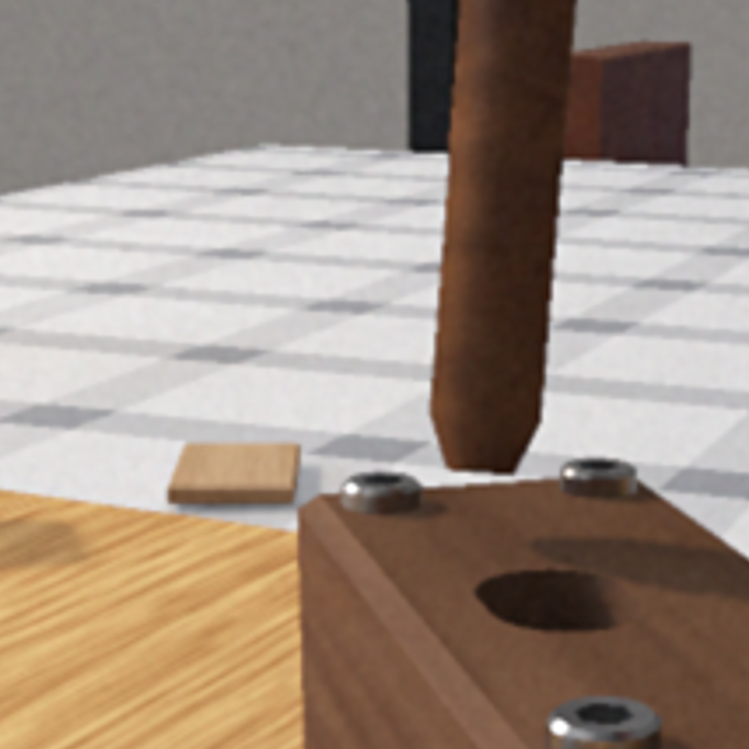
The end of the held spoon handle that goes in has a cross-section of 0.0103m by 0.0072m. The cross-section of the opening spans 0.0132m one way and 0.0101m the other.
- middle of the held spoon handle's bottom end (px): (480, 474)
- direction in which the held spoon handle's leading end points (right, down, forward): [-0.08, 0.99, 0.08]
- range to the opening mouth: 13.2 cm
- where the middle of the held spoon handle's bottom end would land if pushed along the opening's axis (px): (480, 536)
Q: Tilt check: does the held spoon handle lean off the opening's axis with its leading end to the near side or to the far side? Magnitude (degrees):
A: 15° to the near side
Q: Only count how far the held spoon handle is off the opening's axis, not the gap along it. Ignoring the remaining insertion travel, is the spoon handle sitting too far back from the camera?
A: Yes.
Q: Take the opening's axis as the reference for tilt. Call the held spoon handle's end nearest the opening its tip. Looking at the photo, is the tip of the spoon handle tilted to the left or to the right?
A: To the left.
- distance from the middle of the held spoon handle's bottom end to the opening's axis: 15.3 mm
